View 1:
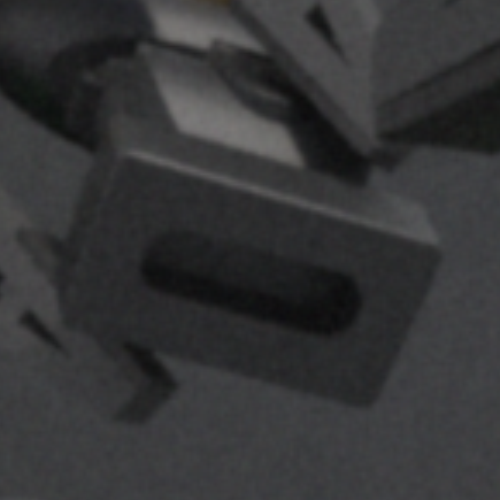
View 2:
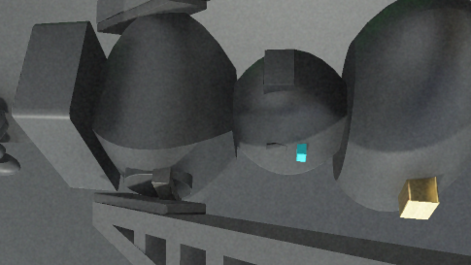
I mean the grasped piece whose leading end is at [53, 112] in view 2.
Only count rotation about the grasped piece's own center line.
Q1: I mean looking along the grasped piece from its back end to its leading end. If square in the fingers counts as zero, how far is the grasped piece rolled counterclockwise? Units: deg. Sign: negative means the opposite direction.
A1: -24
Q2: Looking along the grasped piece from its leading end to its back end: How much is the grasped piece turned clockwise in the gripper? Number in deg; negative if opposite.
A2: -24
